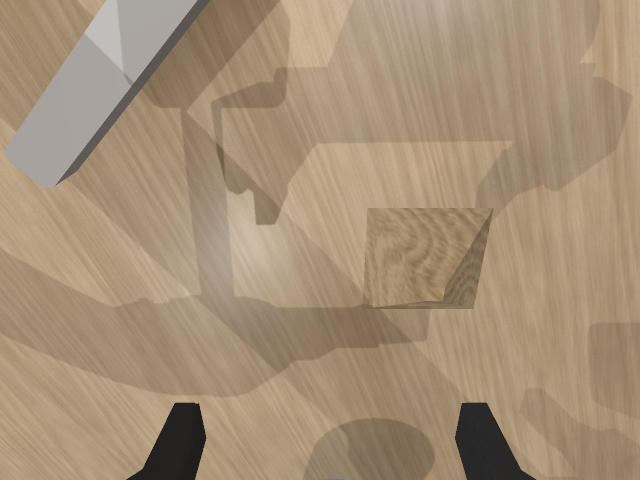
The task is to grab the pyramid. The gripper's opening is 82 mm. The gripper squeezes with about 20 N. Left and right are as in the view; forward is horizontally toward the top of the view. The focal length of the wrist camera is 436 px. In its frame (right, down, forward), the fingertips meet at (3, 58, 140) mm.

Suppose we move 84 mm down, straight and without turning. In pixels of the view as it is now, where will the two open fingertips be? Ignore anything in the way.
(245, 278) and (412, 277)

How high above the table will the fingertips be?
-9 mm

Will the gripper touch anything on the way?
Yes.
